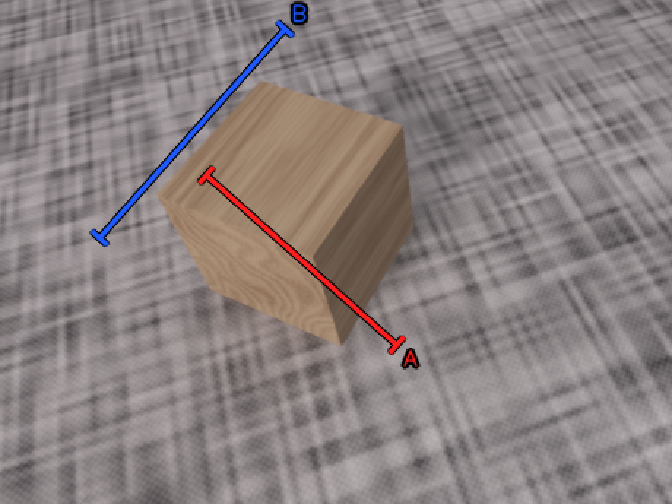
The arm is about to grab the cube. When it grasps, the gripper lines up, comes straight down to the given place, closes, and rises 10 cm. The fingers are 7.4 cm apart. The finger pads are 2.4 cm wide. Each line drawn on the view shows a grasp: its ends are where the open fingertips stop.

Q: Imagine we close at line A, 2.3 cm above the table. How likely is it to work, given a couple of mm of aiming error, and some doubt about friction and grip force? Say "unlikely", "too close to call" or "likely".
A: likely
